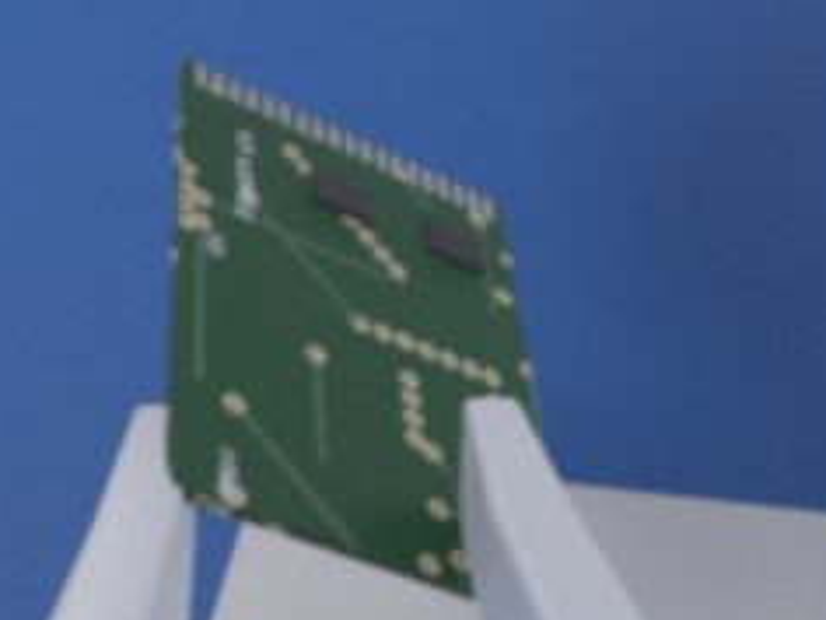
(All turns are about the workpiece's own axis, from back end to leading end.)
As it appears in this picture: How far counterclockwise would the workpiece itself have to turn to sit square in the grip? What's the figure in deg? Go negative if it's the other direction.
+31
